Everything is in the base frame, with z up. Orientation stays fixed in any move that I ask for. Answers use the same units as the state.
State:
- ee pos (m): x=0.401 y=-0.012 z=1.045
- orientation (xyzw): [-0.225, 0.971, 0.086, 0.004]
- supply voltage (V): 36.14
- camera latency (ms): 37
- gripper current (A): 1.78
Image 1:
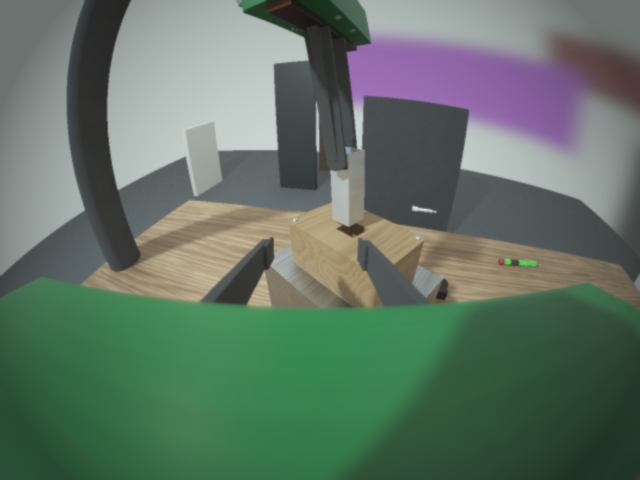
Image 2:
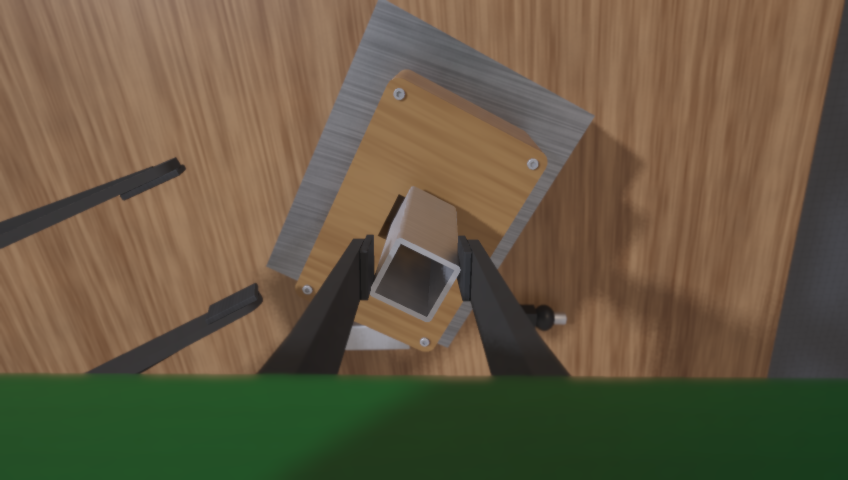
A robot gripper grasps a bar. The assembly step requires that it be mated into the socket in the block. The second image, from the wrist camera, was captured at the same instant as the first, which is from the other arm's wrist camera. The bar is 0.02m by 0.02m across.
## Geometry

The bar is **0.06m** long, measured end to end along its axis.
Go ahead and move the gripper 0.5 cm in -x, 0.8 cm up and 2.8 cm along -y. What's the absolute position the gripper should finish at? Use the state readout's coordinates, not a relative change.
x=0.396 y=-0.040 z=1.053
